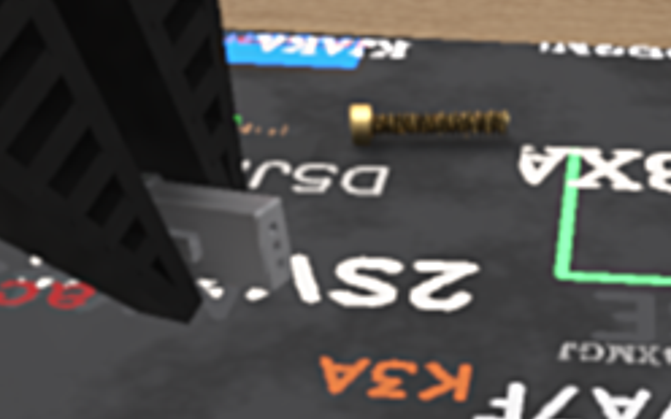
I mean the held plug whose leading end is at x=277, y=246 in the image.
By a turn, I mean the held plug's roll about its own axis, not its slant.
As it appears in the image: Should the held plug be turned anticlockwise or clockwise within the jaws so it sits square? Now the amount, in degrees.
26° anticlockwise
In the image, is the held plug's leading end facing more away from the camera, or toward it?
Toward
